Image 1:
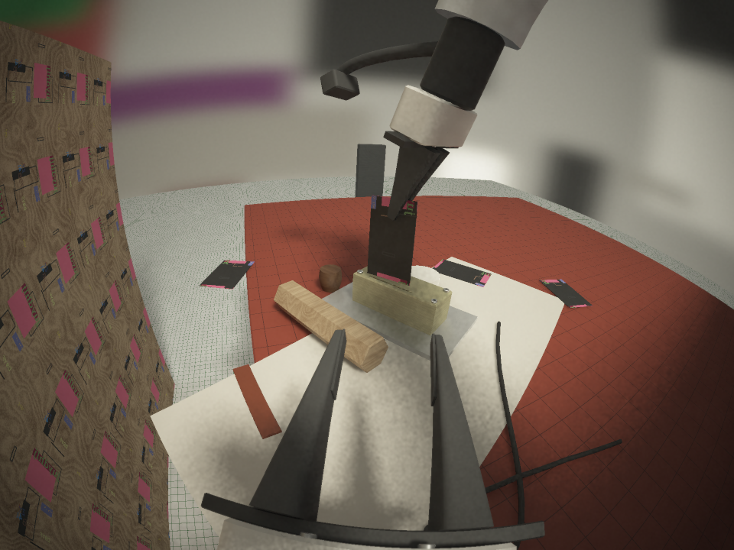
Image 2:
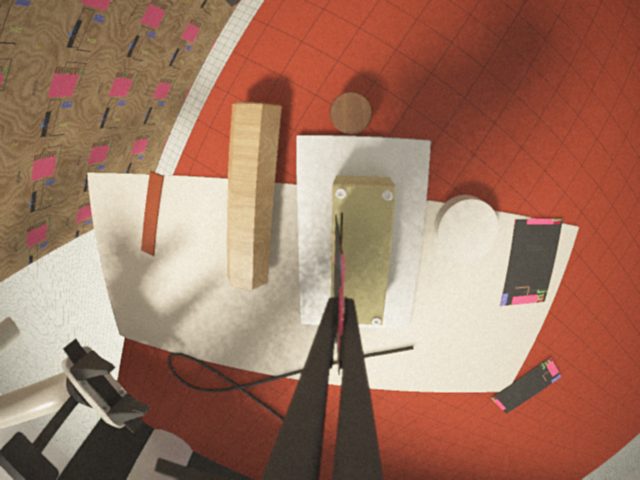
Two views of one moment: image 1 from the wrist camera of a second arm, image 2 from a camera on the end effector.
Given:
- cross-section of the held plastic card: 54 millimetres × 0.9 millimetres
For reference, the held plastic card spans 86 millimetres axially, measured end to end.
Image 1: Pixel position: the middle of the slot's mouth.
[389, 283]

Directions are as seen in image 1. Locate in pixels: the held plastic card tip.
[387, 279]

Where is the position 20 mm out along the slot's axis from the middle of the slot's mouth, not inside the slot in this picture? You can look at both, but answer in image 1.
[391, 267]

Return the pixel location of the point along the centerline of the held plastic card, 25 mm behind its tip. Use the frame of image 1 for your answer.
[389, 256]

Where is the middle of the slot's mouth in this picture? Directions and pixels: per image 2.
[340, 251]

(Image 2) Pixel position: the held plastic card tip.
[334, 254]

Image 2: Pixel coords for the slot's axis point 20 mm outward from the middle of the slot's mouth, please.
[339, 264]

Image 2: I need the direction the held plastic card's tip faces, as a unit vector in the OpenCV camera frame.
[0.01, -0.29, 0.96]

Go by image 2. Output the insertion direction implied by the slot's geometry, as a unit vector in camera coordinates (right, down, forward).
[0.11, -0.36, 0.93]

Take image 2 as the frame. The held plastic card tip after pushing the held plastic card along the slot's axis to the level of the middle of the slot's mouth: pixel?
[335, 250]

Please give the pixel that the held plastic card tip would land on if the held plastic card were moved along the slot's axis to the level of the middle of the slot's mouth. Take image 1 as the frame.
[387, 284]

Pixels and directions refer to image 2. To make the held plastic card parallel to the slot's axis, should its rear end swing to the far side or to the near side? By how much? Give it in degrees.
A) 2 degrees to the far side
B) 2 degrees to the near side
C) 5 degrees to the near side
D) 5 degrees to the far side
D

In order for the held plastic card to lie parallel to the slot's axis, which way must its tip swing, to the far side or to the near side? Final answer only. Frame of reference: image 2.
near side

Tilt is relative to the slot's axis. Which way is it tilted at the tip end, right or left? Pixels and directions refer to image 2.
left

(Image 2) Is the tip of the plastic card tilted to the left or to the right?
The tip is tilted to the left.

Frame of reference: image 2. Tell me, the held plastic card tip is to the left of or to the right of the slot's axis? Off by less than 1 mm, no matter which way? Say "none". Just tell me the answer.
left
